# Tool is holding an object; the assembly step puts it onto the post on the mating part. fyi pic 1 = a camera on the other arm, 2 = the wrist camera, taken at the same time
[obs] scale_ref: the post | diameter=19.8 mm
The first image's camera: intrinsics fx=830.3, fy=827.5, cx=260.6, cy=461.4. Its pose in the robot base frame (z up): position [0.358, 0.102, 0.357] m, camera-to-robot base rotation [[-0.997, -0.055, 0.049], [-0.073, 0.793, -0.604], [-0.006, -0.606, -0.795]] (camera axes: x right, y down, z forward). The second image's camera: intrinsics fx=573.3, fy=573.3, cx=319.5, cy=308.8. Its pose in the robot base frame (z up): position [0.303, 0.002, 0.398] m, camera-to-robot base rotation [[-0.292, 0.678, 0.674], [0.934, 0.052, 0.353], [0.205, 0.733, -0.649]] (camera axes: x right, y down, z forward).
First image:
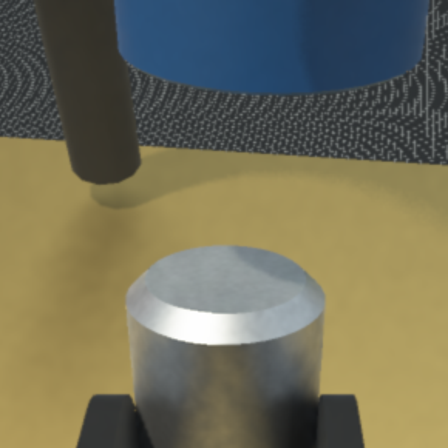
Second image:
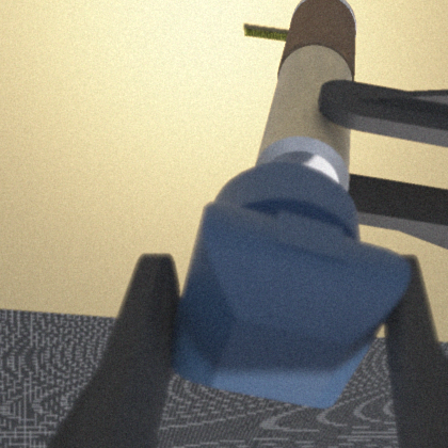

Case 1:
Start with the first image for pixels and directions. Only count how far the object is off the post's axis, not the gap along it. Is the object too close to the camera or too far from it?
Too far

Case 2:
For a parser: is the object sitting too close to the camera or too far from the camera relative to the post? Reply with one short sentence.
It is too far from the camera.

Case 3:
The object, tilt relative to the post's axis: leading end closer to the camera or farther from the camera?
farther

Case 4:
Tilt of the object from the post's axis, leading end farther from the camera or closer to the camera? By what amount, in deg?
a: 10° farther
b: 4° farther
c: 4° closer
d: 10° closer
b
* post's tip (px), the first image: (225, 277)
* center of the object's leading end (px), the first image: (270, 48)
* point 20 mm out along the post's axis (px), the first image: (222, 54)
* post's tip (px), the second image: (300, 186)
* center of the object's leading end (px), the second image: (284, 227)
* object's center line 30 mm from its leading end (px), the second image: (278, 359)
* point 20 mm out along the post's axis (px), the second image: (291, 246)
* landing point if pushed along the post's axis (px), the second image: (294, 167)
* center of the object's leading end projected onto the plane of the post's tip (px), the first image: (266, 269)
